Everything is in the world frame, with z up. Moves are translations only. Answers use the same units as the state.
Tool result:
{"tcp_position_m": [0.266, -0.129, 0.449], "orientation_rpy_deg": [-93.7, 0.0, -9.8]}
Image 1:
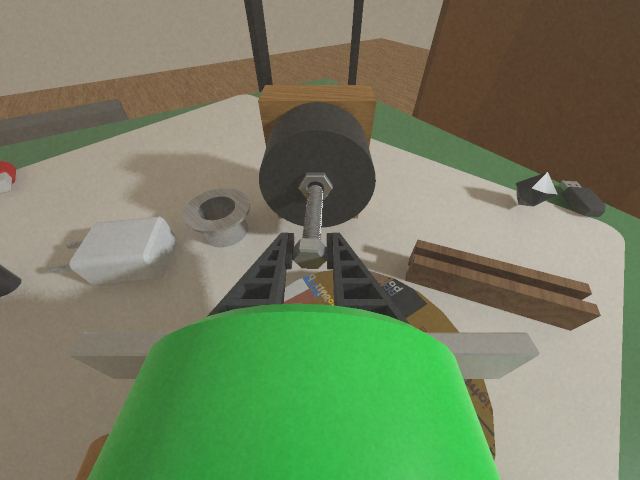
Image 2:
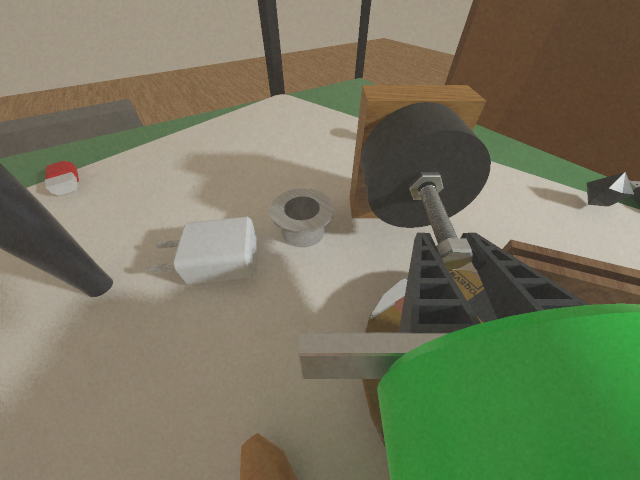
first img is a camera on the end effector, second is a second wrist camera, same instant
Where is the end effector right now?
[0.266, -0.129, 0.449]
